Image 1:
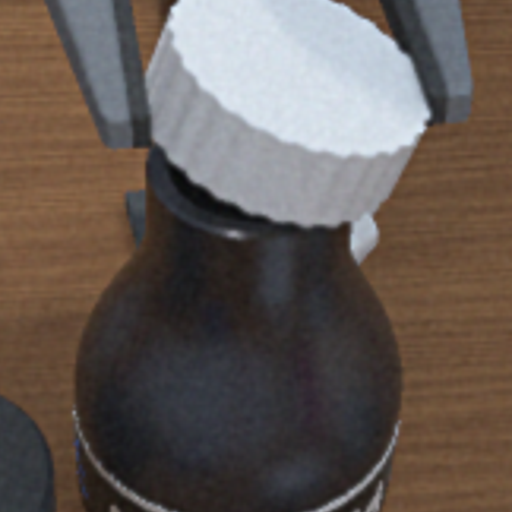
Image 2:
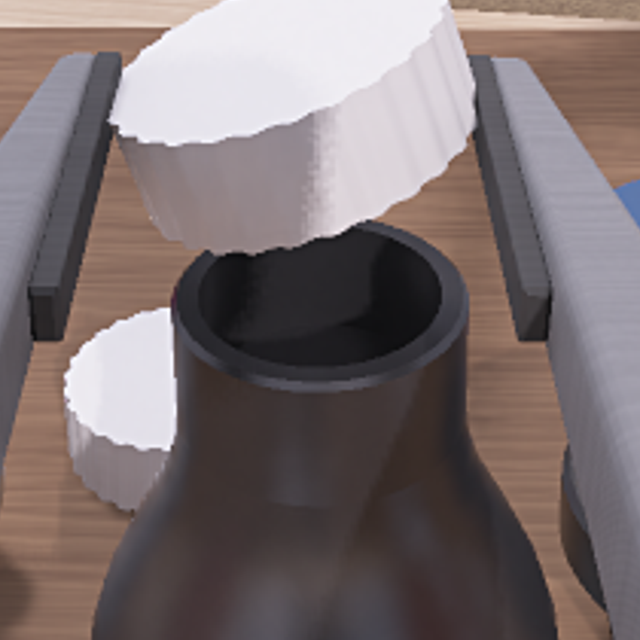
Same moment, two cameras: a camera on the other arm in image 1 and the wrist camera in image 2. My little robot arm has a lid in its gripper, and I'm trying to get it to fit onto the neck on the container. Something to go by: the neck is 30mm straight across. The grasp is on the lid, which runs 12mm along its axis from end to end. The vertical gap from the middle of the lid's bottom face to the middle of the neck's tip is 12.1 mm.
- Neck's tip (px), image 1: (253, 161)
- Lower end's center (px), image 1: (269, 131)
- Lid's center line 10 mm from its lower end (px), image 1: (296, 74)
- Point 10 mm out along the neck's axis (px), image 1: (256, 107)
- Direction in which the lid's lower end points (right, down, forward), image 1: [-0.38, 0.71, 0.59]
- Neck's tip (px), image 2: (320, 290)
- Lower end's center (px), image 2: (312, 145)
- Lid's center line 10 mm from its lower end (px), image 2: (281, 62)
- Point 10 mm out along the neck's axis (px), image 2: (318, 202)
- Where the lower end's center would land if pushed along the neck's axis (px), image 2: (314, 248)
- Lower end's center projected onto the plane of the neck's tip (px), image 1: (264, 198)
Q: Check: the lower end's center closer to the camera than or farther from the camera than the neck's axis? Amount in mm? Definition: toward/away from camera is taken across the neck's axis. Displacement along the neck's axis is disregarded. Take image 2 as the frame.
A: Farther, 8 mm
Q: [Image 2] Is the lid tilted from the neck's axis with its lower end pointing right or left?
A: Right
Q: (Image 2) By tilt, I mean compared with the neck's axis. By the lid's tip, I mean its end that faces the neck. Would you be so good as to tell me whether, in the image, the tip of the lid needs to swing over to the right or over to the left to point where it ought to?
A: It needs to swing 18° over to the left.
